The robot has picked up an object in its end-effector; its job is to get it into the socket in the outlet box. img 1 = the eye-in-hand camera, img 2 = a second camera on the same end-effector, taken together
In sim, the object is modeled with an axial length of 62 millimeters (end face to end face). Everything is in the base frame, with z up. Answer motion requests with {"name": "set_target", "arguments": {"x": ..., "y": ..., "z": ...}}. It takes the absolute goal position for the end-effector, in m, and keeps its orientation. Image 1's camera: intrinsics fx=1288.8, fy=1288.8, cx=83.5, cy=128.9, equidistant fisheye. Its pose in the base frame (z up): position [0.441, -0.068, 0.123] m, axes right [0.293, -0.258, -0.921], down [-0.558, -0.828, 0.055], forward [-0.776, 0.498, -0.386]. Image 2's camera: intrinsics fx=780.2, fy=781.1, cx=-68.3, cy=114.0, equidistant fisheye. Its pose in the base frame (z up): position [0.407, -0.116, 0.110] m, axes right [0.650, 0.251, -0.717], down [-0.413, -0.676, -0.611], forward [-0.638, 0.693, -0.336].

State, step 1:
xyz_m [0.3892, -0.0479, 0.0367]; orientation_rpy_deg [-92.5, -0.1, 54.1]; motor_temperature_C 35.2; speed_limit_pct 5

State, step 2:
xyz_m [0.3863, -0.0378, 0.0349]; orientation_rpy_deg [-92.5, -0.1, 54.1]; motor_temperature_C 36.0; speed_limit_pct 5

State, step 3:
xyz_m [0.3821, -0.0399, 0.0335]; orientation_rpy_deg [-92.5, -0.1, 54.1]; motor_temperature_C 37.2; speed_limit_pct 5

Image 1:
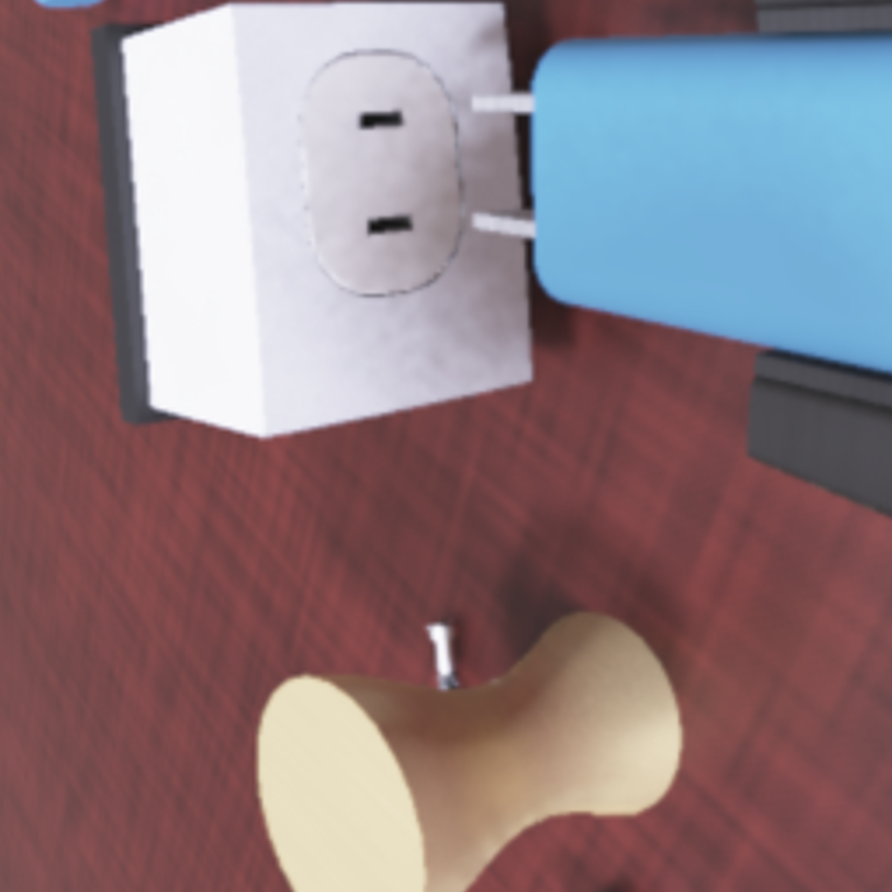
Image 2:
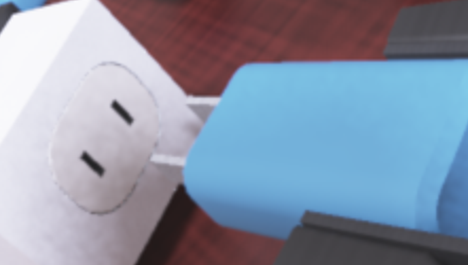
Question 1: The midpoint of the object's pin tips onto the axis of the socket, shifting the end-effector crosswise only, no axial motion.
{"name": "set_target", "arguments": {"x": 0.3819, "y": -0.0403, "z": 0.0343}}
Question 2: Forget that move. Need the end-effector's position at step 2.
[0.3863, -0.0378, 0.0349]
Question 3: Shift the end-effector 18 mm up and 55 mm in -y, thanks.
{"name": "set_target", "arguments": {"x": 0.3821, "y": -0.0949, "z": 0.0515}}
